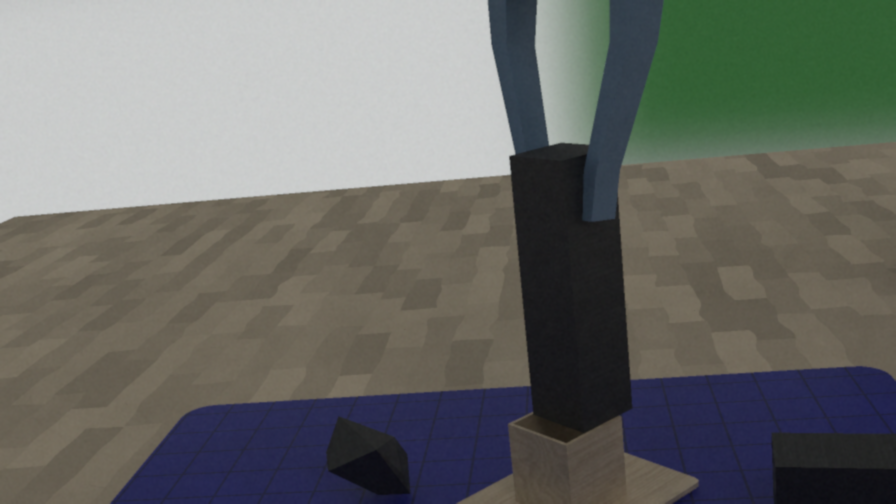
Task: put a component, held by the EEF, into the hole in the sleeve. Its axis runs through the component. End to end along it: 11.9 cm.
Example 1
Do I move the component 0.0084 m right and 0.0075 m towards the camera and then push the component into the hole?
No. That move goes the wrong way. Move the component 0.0084 m left and 0.0075 m towards the camera. Then guide it straight in.
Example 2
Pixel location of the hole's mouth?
(564, 420)
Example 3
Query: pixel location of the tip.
(582, 411)
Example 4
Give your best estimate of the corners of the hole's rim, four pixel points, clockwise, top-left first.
(512, 423), (562, 399), (616, 416), (566, 443)
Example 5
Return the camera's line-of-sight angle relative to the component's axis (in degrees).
65.6 deg
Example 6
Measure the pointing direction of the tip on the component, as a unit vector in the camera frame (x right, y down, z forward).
[0.11, 0.96, 0.25]
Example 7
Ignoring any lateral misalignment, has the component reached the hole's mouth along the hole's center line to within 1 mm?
Yes
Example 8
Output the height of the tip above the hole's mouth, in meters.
0.0002 m
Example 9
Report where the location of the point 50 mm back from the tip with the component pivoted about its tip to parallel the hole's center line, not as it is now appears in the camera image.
(574, 306)
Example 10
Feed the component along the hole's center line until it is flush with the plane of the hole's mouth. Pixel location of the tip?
(582, 411)
